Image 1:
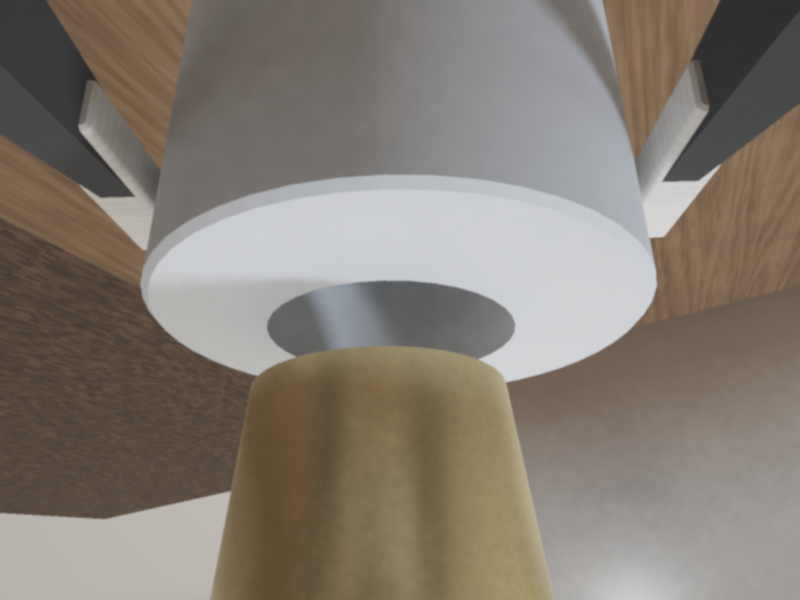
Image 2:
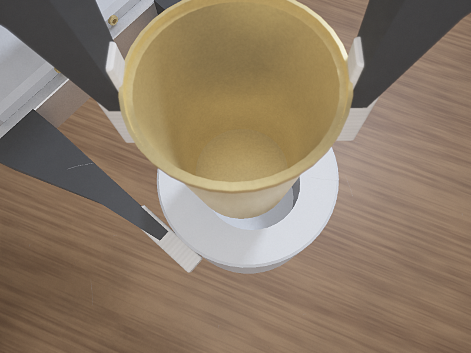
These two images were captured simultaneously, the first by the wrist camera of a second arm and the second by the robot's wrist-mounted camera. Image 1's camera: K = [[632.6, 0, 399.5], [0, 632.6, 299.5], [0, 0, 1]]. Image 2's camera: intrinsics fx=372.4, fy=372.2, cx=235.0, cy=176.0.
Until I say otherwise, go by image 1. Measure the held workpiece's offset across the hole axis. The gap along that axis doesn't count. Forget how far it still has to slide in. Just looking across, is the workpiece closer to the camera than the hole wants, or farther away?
closer
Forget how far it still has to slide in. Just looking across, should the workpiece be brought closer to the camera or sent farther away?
farther away
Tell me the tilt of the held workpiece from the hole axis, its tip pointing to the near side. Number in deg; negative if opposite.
-2
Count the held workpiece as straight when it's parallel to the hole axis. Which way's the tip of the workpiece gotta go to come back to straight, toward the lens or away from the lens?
Toward
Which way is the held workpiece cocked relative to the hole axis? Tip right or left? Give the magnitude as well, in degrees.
Left, 1°
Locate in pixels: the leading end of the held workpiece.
(379, 393)
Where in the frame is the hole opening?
(391, 334)
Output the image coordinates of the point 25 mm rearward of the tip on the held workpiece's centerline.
(382, 578)
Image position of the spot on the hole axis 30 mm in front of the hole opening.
(391, 534)
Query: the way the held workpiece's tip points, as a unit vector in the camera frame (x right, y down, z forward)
[-0.03, -0.90, 0.44]
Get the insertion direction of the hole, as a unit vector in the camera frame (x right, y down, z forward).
[-0.01, -0.91, 0.42]
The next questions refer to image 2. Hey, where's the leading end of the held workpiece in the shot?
(241, 171)
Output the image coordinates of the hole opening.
(251, 182)
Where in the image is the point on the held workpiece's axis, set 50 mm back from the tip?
(236, 104)
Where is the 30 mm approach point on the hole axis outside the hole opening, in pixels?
(252, 156)
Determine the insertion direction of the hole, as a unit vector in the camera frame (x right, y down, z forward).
[0.04, 0.29, 0.96]
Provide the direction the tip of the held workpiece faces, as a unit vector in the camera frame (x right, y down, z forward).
[0.04, 0.33, 0.94]
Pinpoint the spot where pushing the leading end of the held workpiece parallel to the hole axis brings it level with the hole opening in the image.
(242, 179)
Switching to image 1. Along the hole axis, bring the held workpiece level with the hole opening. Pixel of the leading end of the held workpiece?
(379, 326)
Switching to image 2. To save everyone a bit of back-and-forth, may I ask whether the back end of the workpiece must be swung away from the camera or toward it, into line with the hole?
Toward
